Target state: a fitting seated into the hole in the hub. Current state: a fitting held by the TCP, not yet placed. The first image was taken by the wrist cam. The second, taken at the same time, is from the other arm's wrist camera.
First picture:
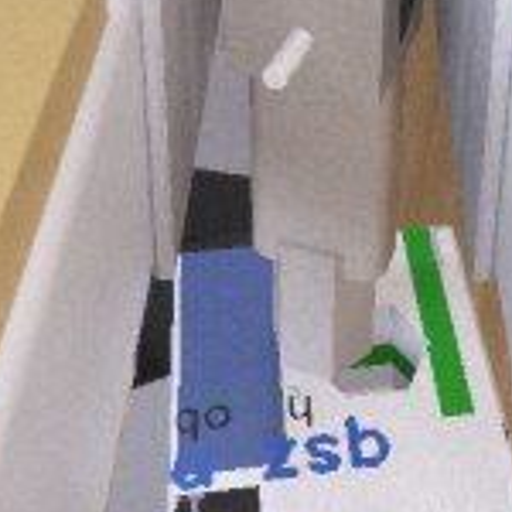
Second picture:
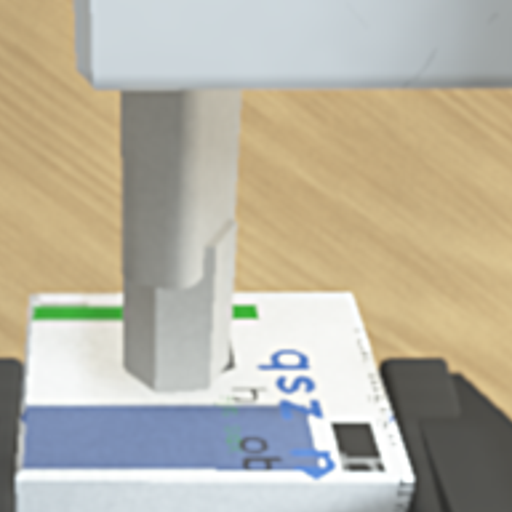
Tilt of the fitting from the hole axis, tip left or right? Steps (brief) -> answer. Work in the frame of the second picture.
Tip at (176, 368)
20 mm back along its center line: (180, 186)
If it were straight, that would be at (187, 191)
The difference has a component of 8.0 px left
At about 10.84 px/mm, that's 8.0 / 10.84 = 0.7 mm
Its back end leans asin(0.7 / 20) = 2° that way, so its tip points right
Final answer: Right
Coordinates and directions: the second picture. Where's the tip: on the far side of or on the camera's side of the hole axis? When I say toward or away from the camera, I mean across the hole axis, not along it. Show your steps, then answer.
The second picture: tip at (176, 368), hole at (181, 351)
The first picture: tip at (322, 339), hole at (369, 349)
Let g be the gap along the axis, d the offset away from the second picture's camera, and s the offset to the right in the second picture
s ≈ -0.4 mm
In the second picture it looks -1.8 mm out along the axis: 0.83 g + 0.56 d = -1.8
In the first picture it looks -4.9 mm across the axis (right is positive): 1.0 d + 0.01 s = -4.9
Solving: g = 1.1 mm, d = -4.9 mm
Final answer: Camera's side
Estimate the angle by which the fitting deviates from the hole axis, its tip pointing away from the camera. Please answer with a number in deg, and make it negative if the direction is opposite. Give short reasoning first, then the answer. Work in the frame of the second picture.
If it were straight, the fitting would be seen about 55° from end-on
It's seen about 58° from end-on
Its back end leans 58 - 55 = 3° away from the camera, so its tip points towards the camera
Final answer: -3
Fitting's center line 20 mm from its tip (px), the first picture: (325, 187)
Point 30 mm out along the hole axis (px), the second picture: (200, 77)
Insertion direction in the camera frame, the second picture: [0.02, 0.77, 0.64]
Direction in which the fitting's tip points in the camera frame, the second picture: [0.05, 0.80, 0.60]
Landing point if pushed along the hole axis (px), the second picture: (175, 377)
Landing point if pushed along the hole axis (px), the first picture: (322, 347)
